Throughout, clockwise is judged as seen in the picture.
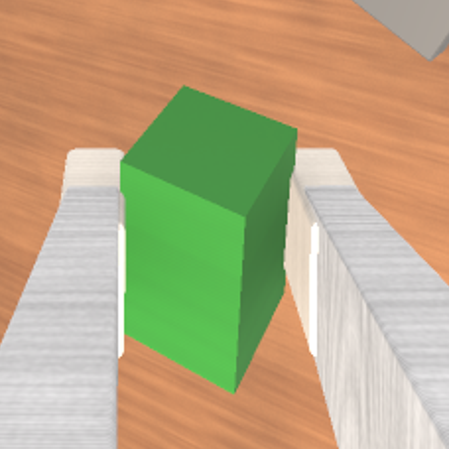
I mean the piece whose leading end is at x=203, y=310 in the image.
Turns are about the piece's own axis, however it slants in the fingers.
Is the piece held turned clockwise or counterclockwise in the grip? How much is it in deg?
Clockwise, 31.3°
